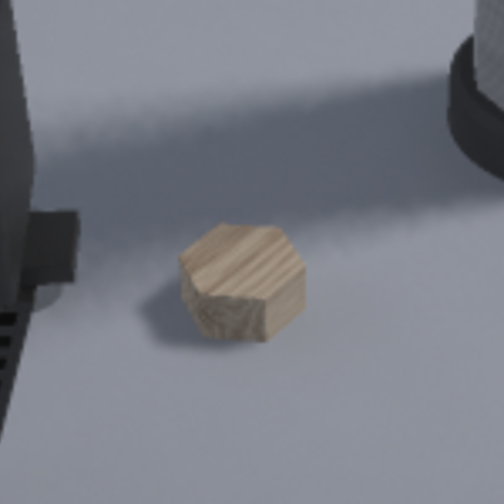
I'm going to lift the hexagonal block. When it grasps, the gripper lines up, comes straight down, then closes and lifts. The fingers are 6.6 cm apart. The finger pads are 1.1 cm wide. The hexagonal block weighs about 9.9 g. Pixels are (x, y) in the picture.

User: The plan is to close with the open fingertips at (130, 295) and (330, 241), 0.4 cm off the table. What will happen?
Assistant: It's held firmly, and lifts cleanly.
